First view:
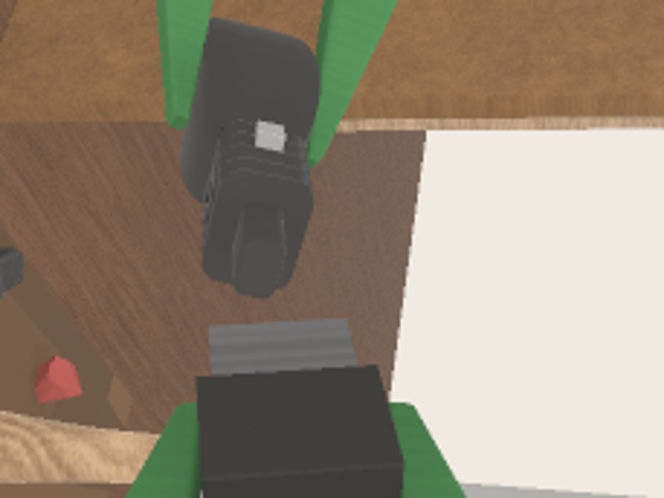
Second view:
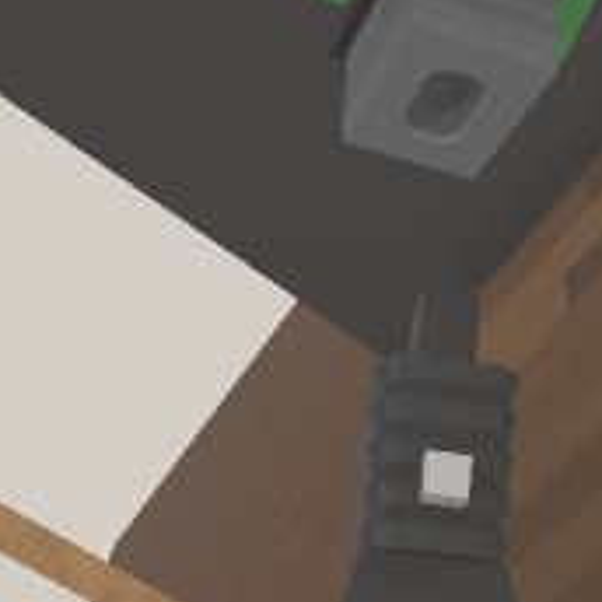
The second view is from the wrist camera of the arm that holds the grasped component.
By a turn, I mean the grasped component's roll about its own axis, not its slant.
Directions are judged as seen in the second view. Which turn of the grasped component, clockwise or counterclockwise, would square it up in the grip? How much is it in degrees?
Counterclockwise, 8 deg
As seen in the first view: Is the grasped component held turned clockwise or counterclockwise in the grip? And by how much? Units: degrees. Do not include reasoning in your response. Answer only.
Counterclockwise, 8 deg
